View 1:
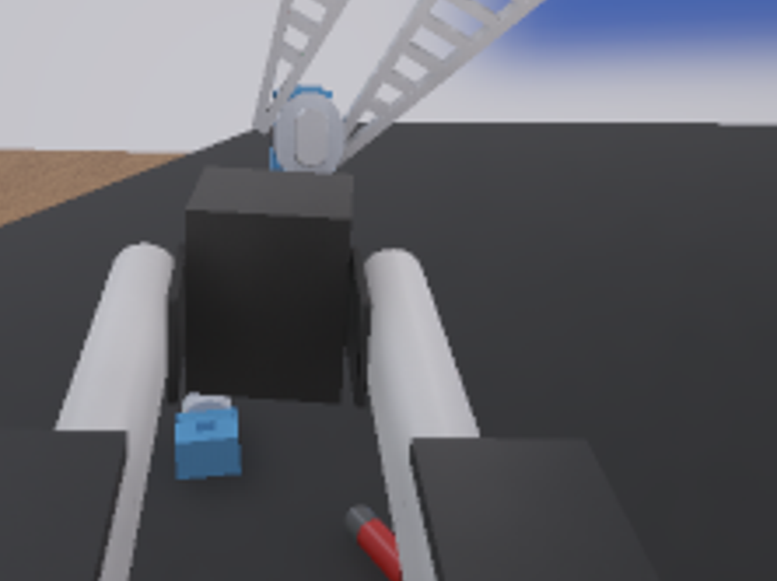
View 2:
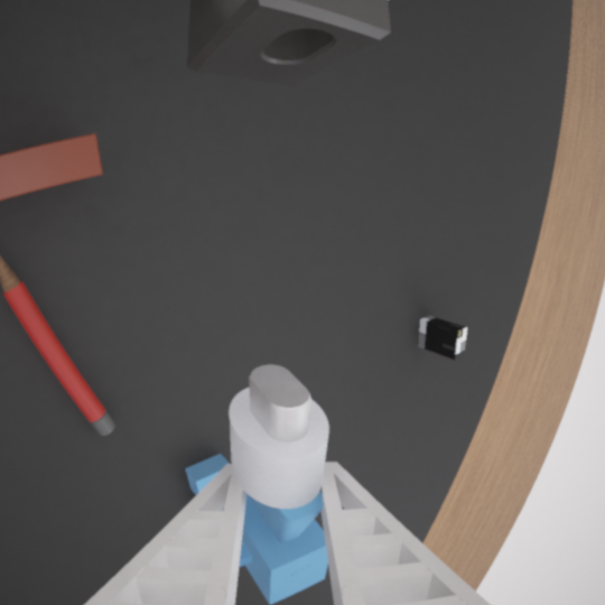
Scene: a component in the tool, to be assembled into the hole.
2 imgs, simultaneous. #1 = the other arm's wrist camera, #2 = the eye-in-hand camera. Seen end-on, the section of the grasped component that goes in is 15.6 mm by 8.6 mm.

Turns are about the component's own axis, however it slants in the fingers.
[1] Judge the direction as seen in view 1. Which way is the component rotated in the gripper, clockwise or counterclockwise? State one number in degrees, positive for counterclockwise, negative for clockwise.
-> 28.8
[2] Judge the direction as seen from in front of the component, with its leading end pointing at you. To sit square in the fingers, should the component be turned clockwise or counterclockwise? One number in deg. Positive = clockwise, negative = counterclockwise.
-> 28.8
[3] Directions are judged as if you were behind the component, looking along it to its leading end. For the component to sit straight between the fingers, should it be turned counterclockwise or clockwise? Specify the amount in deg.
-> 28.8 degrees counterclockwise
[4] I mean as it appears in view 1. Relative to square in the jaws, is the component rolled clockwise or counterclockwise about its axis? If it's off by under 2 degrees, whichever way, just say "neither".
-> Counterclockwise
